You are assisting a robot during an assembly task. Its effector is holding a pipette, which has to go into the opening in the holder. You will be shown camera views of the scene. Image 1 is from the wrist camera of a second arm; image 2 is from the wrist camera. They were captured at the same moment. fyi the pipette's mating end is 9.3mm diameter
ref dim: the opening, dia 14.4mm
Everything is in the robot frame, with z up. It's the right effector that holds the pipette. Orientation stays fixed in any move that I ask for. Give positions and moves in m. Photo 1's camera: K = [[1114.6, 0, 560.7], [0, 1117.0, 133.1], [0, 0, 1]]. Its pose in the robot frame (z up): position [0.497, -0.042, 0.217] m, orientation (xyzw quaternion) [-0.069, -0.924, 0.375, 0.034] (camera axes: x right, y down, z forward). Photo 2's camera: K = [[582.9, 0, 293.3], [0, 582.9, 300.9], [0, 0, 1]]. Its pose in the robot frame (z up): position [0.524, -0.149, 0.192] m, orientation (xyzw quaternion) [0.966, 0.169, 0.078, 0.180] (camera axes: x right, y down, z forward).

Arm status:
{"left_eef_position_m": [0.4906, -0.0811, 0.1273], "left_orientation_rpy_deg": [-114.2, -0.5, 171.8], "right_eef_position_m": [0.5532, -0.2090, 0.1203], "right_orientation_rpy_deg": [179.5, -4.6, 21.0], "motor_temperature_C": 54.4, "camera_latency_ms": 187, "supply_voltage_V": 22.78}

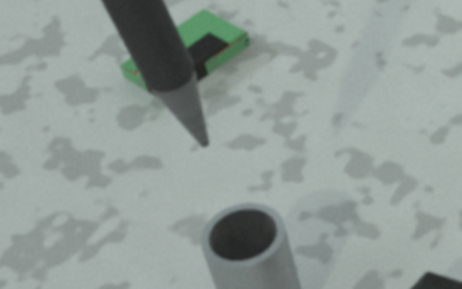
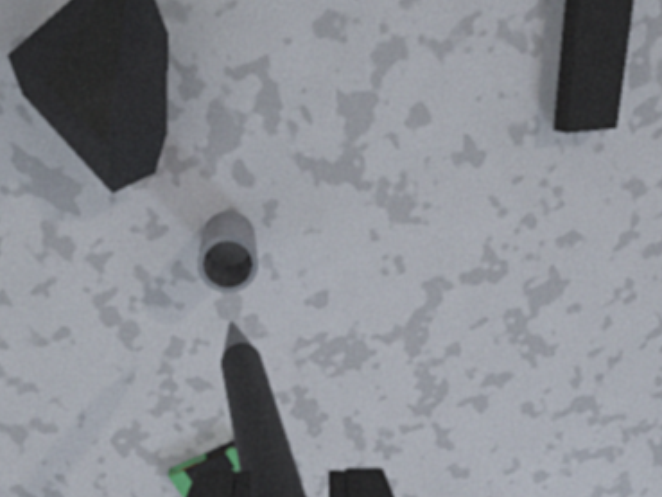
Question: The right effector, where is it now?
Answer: [0.5532, -0.2090, 0.1203]
